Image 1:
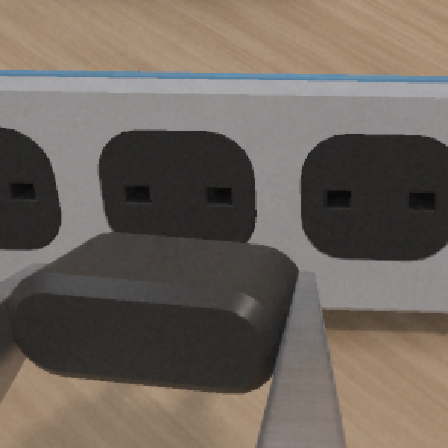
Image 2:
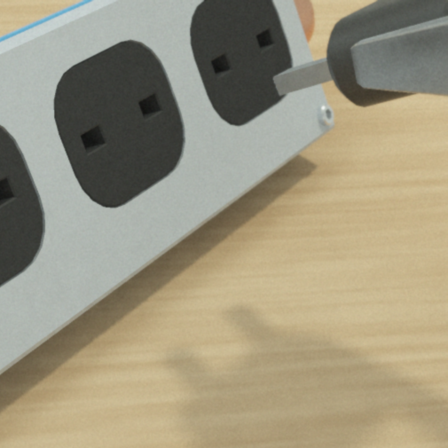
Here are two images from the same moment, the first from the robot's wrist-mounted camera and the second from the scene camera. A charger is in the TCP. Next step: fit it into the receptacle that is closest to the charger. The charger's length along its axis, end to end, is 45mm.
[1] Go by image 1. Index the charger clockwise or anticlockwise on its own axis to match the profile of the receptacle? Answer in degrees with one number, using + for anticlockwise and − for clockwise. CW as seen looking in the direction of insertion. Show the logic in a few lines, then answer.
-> Across its tip, its midline runs from (153, 248) to (283, 259)
Matched to the receptacle, that would run from (153, 250) to (283, 257)
So it's rolled about 2° clockwise
Final answer: +2
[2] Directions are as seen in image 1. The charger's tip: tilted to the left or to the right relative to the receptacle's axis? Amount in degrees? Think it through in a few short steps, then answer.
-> Tip at (217, 254)
30 mm back along its center line: (169, 305)
If it were straight, that would be at (181, 313)
The difference has a component of 11.6 px to the left
At about 5.77 px/mm, that's 11.6 / 5.77 = 2.0 mm
Its back end leans asin(2.0 / 30) = 4° that way, so its tip points to the right
Final answer: 4 deg right
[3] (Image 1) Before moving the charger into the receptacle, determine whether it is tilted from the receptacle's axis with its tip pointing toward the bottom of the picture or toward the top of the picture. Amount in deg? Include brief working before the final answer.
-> Tip at (217, 254)
30 mm back along its center line: (169, 305)
If it were straight, that would be at (181, 313)
The difference has a component of 7.9 px toward the top of the picture
At about 5.36 px/mm, that's 7.9 / 5.36 = 1.5 mm
Its back end leans asin(1.5 / 30) = 3° that way, so its tip points toward the bottom of the picture
Final answer: 3 deg down
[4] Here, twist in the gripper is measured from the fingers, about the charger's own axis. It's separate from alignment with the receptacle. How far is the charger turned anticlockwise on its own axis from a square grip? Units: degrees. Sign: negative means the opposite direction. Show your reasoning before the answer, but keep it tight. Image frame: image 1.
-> Across its tip, its midline runs from (153, 248) to (283, 259)
Square in the fingers, that would run from (153, 250) to (283, 257)
So it's rolled about 2° clockwise
Final answer: -2
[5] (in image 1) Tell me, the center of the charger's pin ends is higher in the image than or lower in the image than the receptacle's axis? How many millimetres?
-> 2.1 mm lower
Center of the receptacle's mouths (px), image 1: (177, 195)
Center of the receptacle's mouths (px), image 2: (123, 122)
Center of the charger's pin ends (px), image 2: (312, 66)
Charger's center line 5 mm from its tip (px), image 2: (331, 60)
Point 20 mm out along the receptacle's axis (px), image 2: (192, 104)
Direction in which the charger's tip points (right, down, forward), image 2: [-0.58, 0.11, 0.80]
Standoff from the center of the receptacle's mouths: 38.6 mm
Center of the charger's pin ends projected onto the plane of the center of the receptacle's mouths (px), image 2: (171, 103)
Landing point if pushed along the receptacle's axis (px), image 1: (247, 204)
